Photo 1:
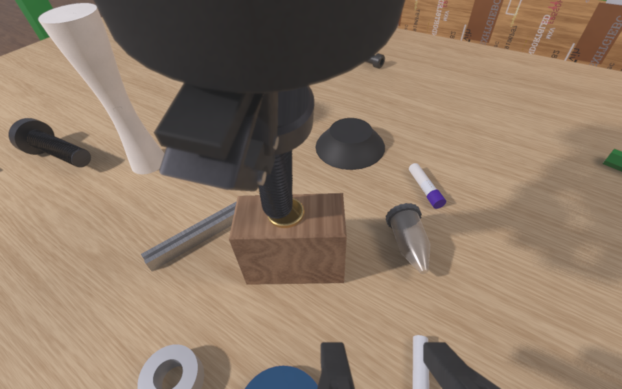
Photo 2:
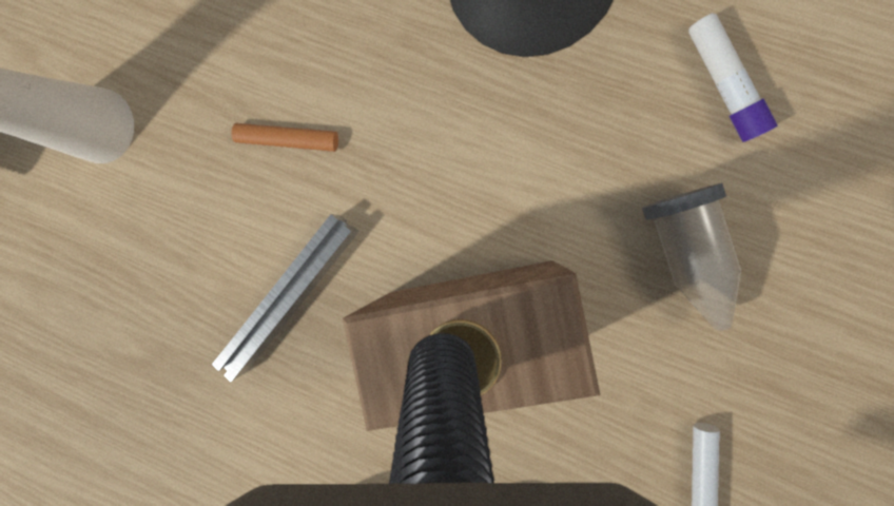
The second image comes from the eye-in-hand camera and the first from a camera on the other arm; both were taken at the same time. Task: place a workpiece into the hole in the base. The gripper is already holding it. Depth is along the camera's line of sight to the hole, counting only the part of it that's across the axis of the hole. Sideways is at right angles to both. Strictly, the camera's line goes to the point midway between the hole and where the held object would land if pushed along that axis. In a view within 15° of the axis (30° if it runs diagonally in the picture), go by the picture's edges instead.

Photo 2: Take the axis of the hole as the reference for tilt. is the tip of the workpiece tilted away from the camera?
no

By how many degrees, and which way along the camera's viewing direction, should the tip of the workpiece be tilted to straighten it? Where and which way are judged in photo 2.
8° away from the camera

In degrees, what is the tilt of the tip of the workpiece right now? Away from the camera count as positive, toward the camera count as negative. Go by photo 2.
-8°

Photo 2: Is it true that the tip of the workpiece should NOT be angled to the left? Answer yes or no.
yes

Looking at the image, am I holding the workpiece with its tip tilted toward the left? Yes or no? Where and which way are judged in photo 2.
Yes

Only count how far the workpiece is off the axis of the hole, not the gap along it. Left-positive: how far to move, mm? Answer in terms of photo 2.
-5 mm

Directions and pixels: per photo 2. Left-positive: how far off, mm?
5 mm
